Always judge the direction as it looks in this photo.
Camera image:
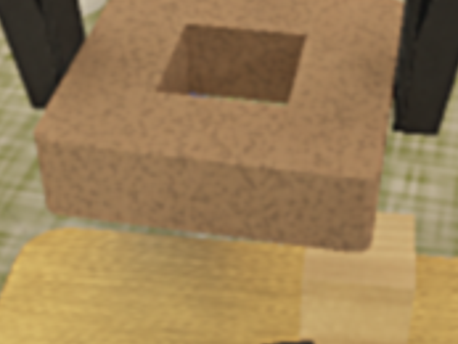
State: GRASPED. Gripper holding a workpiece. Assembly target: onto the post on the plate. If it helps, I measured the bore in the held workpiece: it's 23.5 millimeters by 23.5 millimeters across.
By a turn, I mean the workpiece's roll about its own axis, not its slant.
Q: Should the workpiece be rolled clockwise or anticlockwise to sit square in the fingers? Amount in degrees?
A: 4 deg anticlockwise
